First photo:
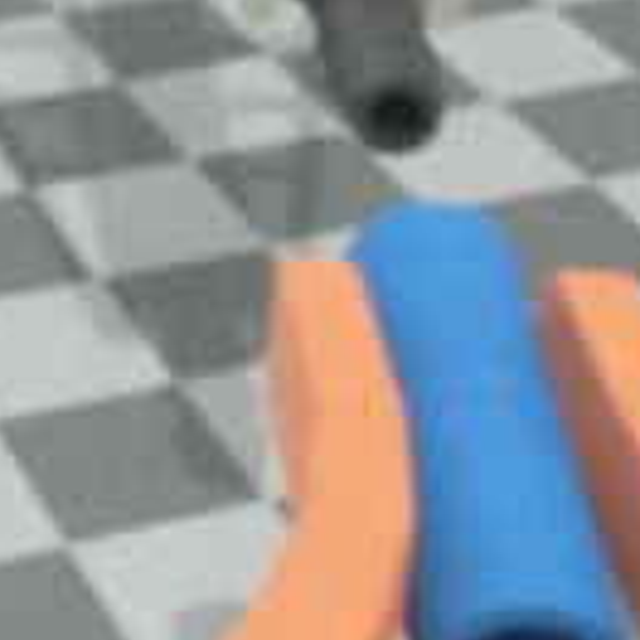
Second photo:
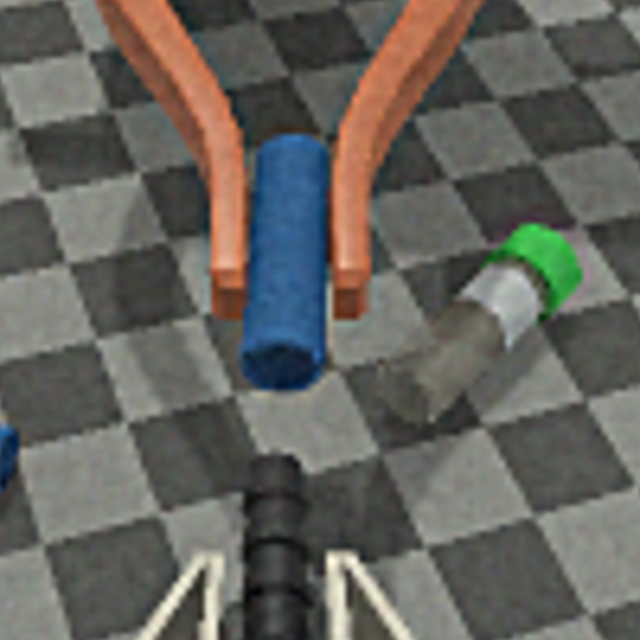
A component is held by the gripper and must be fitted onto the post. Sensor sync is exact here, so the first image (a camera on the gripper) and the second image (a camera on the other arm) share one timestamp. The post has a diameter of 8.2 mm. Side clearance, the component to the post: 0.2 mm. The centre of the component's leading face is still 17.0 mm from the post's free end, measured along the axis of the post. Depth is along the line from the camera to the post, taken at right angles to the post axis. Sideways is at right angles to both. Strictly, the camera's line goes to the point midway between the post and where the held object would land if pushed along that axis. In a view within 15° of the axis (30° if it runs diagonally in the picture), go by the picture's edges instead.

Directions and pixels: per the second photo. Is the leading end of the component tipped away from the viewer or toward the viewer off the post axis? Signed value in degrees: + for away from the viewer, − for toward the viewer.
+1.1
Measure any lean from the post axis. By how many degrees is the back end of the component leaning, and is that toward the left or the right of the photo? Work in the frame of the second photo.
2.6°, toward the right.
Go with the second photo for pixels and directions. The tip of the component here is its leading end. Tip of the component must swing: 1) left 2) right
2
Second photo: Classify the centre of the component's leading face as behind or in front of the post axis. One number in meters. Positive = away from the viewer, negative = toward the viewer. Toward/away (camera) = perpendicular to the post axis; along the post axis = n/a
+0.001
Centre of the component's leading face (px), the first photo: x=425, y=272
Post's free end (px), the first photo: x=397, y=117
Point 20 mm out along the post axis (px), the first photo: x=450, y=280
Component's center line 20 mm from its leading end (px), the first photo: x=471, y=465
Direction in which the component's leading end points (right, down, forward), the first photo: [0.09, -0.41, 0.91]
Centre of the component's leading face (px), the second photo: x=282, y=368
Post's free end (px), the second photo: x=275, y=468
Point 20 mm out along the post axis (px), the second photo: x=275, y=343
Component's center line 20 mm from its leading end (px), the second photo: x=288, y=255
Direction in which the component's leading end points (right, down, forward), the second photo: [-0.05, 0.76, -0.65]
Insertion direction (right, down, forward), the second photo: [0.00, 0.75, -0.66]
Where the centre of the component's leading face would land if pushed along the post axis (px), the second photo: x=282, y=475
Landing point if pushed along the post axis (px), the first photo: x=383, y=134
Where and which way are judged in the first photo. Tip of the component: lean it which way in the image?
Left
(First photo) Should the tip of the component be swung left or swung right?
It should be swung left.
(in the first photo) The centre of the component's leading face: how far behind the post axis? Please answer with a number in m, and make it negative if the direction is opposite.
+0.001
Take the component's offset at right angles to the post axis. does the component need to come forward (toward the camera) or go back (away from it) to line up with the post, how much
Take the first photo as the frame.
forward, 1 mm
